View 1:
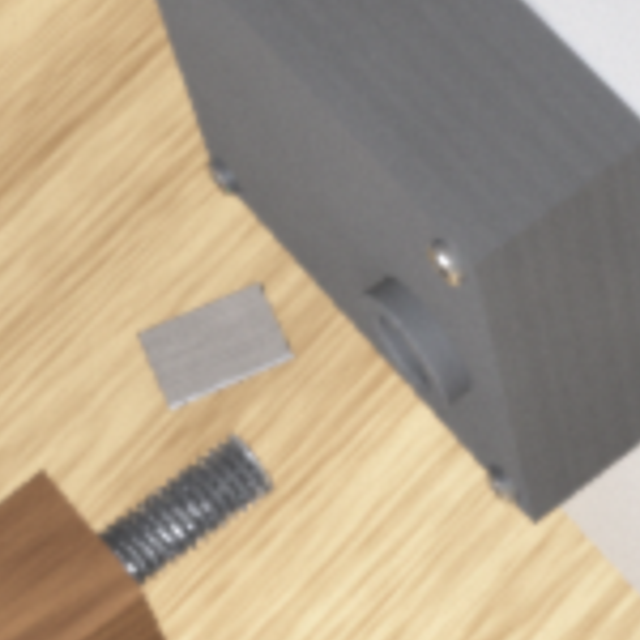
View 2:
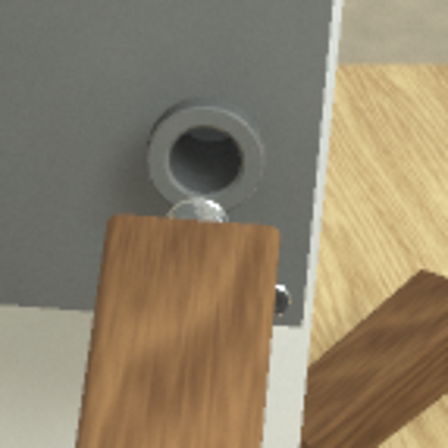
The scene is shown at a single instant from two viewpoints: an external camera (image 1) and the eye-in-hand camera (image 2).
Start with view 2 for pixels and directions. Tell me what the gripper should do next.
It's lined up and straight, so slide it straight in.
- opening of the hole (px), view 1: (401, 353)
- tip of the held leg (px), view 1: (253, 461)
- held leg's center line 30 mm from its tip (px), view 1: (62, 601)
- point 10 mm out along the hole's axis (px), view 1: (341, 397)
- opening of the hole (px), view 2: (204, 162)
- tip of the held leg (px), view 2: (197, 227)
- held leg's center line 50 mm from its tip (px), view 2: (177, 398)
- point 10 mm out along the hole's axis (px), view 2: (201, 187)
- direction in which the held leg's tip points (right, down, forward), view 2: [0.02, -0.40, 0.92]
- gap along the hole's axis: 24.2 mm
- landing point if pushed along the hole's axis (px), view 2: (204, 162)
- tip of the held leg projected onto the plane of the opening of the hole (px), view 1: (401, 353)
